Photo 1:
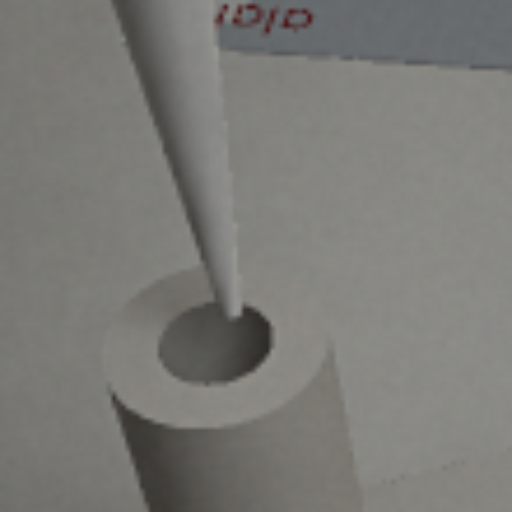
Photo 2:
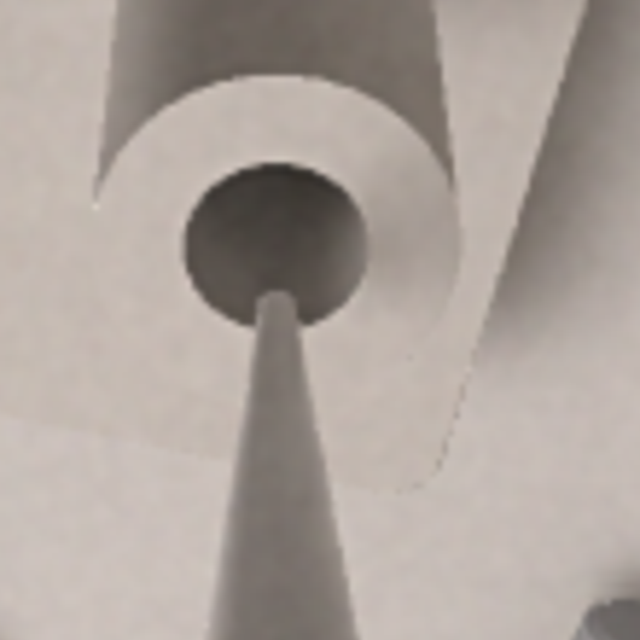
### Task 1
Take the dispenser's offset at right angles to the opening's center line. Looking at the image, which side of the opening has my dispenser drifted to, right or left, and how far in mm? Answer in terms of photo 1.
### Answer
Right, 2 mm
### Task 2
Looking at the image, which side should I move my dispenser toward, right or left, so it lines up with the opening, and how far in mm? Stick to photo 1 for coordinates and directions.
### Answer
Left, 2 mm
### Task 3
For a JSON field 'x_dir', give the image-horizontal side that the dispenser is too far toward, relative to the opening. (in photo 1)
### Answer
right
